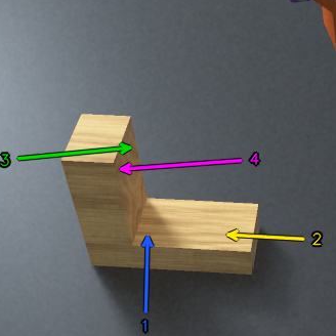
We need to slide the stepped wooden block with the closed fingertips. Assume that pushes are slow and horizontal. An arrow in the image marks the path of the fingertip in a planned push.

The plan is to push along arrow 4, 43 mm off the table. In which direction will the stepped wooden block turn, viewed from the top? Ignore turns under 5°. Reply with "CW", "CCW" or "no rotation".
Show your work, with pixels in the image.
The push goes from (240, 160) to (121, 169).
In the image, it goes mostly left.
The center of mass is at (144, 209). Projected to the push's height, it's at (137, 178).
The push's line passes above the center of mass.
Pushing left, above the center of mass, turns it counterclockwise.
Answer: CCW
